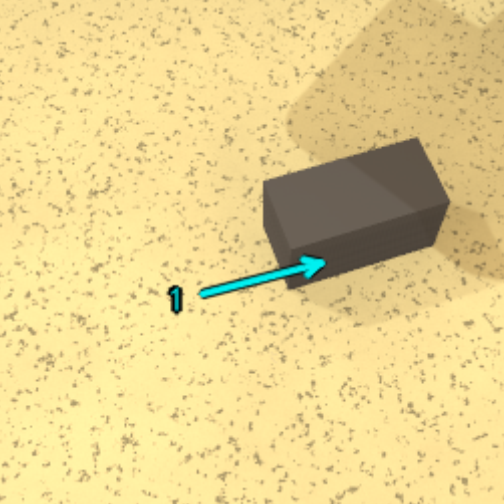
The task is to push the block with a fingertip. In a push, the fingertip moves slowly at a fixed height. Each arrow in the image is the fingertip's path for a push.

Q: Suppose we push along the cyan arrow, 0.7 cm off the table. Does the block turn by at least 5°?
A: Yes
